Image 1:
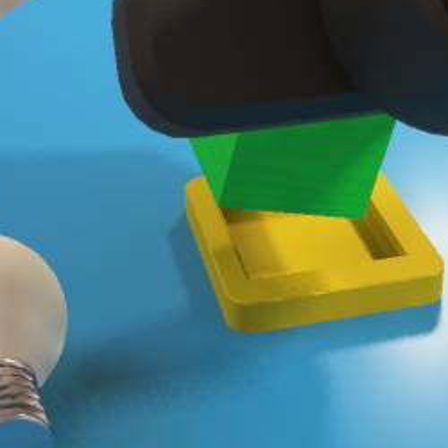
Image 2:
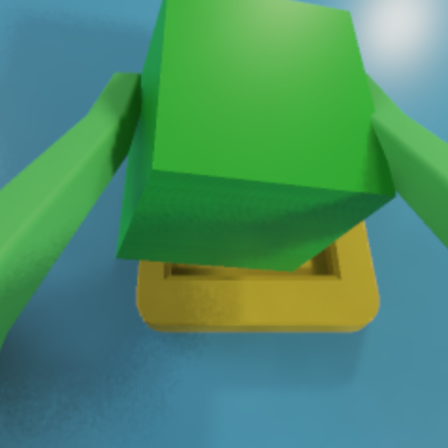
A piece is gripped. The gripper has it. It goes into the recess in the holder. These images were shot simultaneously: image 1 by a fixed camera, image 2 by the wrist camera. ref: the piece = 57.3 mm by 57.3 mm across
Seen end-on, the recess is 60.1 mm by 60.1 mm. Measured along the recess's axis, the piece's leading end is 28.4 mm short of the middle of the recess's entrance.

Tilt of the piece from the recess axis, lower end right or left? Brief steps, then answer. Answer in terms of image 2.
Lower end at [207, 176]
50 mm back along its center line: [251, 104]
If it were straight, that would be at [206, 102]
The difference has a component of 45.5 px right
At about 3.57 px/mm, that's 45.5 / 3.57 = 12.7 mm
Its top leans asin(12.7 / 50) = 15° that way, so its lower end points left
Answer: left

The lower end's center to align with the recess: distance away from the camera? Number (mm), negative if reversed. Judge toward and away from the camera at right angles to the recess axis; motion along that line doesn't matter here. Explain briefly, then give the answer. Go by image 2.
Image 2: lower end at [207, 176], recess at [248, 191]
Image 1: lower end at [270, 173], recess at [303, 220]
Let g be the gap along the axis, d the offset away from image 2's camera, and s the offset to the right in image 2
s ≈ -15.5 mm
In image 2 it looks 2.4 mm out along the axis: 0.37 g + 0.93 d + 0.09 s = 2.4
In image 1 it looks 17.5 mm out along the axis: 0.83 g + 0.55 d + 0.13 s = 17.5
Solving: g = 28.3 mm, d = -7.2 mm
Answer: 7.2

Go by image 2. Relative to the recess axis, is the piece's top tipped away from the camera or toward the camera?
away

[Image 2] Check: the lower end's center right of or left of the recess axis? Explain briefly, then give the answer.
Lower end at [207, 176], recess at [248, 191]
Gap along the axis ≈ 28.4 mm
Pushed straight in, it lands at [208, 205]
Its miss has a component of 38.9 px left
Scale that way ≈ 2.51 px/mm
Offset = 38.9 / 2.51 = 15.5 mm
Answer: left

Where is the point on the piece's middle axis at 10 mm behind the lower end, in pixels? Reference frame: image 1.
[277, 150]

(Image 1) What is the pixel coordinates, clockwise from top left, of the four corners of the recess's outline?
[214, 191], [348, 172], [401, 252], [251, 276]

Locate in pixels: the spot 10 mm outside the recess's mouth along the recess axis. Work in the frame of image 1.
[304, 199]

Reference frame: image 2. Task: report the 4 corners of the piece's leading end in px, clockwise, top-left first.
[135, 94], [276, 114], [292, 272], [115, 258]

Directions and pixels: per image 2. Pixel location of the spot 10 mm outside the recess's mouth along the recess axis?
[249, 180]

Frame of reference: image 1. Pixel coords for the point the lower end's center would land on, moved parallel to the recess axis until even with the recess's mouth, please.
[269, 234]
